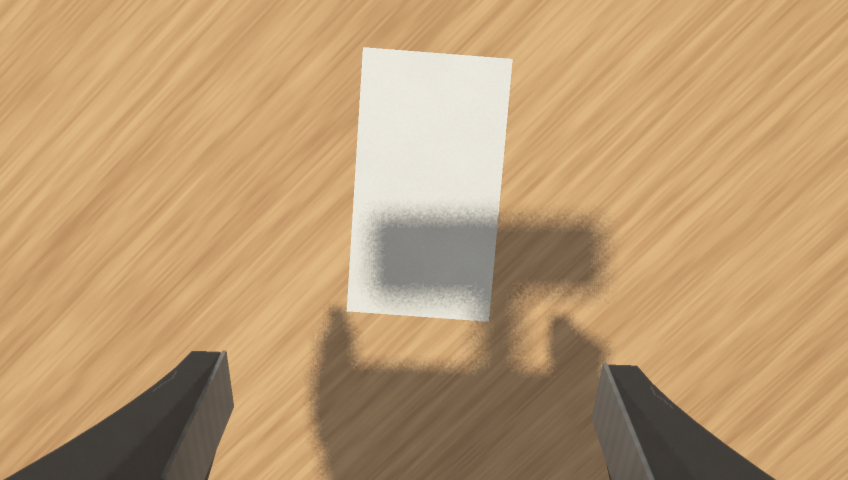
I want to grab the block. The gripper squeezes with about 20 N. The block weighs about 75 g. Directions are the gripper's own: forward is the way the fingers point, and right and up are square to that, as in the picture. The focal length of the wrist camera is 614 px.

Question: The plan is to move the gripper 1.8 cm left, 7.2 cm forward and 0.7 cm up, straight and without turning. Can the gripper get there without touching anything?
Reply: Yes.

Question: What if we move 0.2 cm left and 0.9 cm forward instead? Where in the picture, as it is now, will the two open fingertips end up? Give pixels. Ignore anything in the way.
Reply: (232, 346) and (572, 357)

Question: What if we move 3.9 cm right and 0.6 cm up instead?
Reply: (446, 358) and (820, 370)
